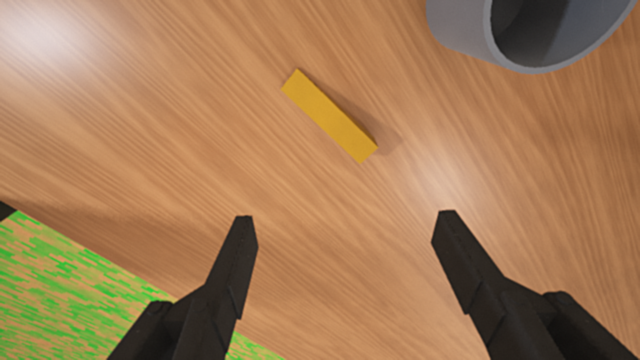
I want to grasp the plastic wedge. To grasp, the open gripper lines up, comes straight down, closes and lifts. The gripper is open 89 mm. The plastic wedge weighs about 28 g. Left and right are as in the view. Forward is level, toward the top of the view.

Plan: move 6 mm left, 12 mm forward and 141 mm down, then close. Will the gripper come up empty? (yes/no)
yes

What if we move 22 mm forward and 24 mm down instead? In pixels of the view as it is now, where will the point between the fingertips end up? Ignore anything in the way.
[342, 167]

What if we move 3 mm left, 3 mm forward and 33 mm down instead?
[335, 187]
